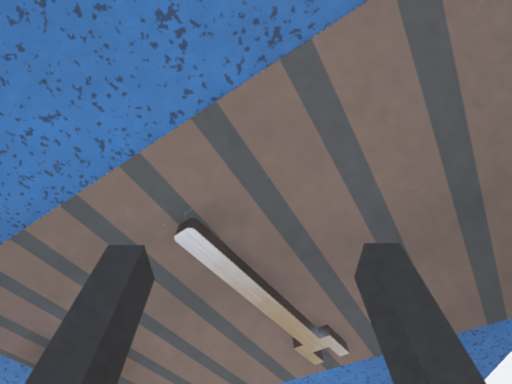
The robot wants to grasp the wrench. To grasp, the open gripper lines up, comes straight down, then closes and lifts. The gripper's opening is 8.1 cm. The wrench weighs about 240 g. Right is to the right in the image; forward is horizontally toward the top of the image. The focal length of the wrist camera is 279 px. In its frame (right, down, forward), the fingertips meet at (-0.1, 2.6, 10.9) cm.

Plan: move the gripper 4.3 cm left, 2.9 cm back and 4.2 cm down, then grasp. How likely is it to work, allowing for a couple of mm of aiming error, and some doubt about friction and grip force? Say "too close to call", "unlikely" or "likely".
unlikely

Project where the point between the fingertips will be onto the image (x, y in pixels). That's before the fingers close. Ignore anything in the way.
(179, 238)

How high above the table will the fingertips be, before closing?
1.3 cm

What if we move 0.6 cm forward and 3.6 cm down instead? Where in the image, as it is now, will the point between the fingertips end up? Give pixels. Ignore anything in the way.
(254, 194)

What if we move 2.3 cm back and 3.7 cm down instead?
(254, 237)
